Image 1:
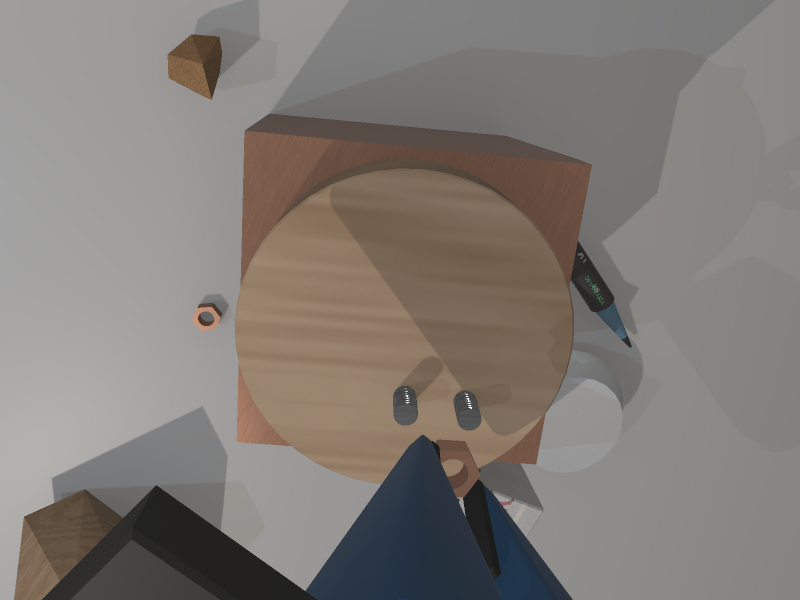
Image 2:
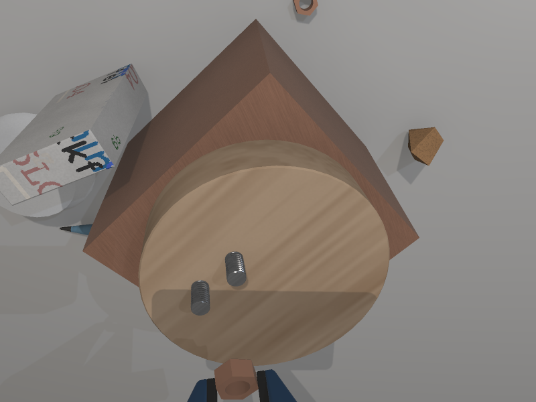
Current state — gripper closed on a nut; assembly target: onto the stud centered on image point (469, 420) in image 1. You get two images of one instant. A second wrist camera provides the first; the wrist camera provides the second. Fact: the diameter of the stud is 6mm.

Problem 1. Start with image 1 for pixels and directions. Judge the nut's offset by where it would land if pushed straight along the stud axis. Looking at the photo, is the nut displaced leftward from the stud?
Yes

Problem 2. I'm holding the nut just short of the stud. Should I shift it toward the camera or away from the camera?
I should shift it away from the camera.

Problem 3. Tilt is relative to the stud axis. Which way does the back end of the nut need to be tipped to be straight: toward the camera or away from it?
The back end needs to be tipped away from the camera.

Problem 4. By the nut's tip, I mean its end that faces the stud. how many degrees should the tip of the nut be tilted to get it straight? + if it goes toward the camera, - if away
+5°

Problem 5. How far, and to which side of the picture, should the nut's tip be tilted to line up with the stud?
4° to the right
